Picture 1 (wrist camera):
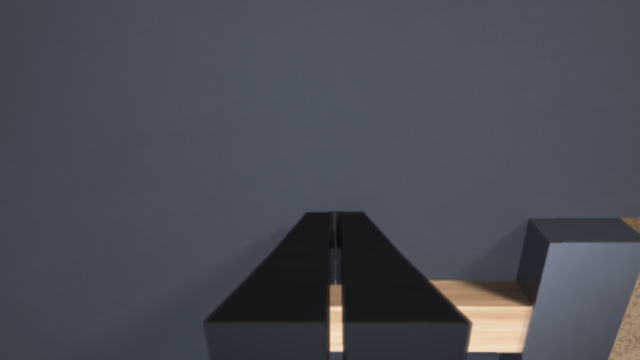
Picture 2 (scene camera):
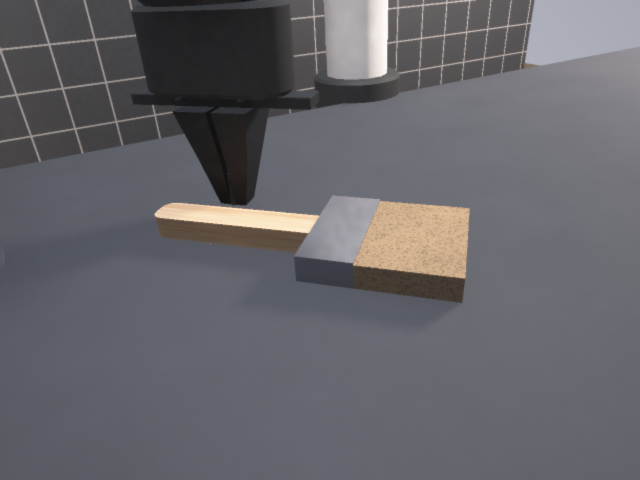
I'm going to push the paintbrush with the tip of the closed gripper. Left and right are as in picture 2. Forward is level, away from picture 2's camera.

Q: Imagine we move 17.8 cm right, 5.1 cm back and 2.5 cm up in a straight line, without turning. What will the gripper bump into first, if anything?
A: The paintbrush
